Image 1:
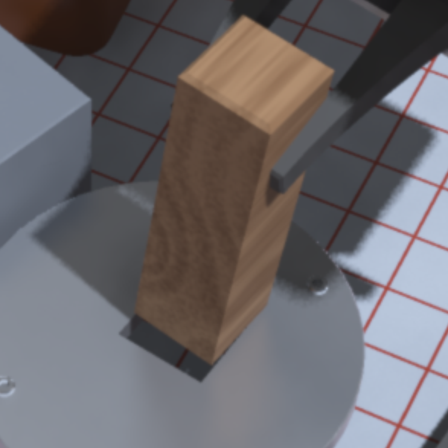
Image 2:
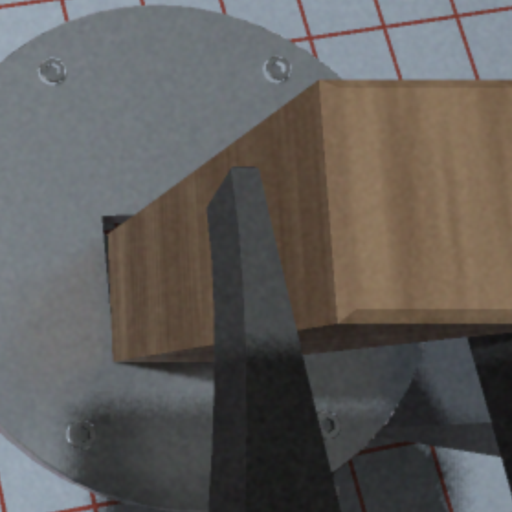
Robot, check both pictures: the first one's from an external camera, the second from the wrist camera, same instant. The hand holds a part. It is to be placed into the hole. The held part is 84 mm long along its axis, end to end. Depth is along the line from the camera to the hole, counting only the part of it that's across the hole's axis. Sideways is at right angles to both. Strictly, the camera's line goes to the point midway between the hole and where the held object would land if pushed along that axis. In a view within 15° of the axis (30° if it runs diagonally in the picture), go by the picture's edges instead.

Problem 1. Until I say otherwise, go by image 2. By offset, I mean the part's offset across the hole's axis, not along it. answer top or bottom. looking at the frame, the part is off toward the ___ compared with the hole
bottom

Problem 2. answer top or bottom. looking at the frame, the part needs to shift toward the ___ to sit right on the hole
top

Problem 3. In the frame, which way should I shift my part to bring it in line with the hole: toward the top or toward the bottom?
top

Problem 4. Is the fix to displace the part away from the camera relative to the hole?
Yes

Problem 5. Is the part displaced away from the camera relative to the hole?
No

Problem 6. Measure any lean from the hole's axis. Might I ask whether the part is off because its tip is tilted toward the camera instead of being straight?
No

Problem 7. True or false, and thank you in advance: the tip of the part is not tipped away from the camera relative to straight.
False

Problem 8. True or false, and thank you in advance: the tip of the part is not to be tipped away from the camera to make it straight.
True

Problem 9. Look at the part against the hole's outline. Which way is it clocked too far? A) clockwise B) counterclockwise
A
